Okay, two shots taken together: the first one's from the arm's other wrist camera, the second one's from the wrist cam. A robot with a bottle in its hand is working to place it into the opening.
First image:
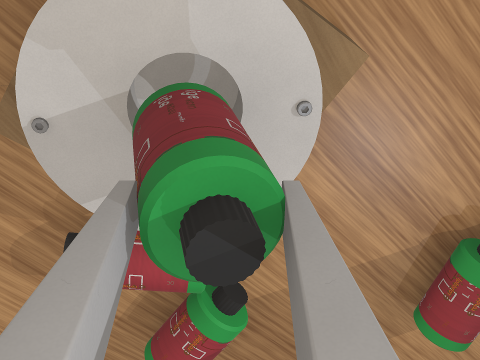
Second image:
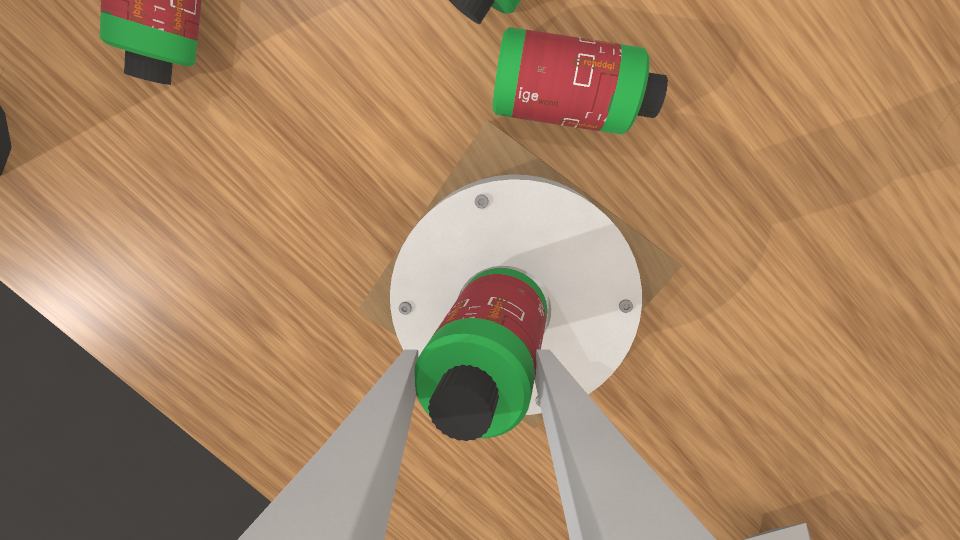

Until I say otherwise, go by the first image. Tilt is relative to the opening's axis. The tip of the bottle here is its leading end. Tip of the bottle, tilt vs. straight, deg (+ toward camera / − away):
-4°

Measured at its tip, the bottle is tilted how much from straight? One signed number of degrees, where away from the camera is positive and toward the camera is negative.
+4°

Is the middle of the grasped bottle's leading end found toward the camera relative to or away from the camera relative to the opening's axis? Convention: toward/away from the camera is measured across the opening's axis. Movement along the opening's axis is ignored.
away

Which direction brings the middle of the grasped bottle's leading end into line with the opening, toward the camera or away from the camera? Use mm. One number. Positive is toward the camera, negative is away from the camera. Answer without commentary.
5.6

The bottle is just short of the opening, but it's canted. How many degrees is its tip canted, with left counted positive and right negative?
+8°

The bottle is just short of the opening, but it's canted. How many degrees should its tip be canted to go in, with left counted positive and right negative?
-8°
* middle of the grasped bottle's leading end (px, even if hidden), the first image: (184,131)
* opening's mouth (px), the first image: (185,109)
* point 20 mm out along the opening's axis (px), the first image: (184,131)
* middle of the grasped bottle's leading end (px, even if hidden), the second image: (504,307)
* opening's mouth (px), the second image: (503,311)
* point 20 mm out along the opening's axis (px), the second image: (502,327)
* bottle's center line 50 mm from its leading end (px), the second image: (481,361)
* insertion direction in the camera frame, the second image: [0.07, -0.28, 0.96]
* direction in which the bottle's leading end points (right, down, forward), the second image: [0.22, -0.33, 0.92]
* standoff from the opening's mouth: 8.8 mm
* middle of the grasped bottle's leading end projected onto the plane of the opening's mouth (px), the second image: (504,300)
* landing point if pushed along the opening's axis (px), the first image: (185,122)
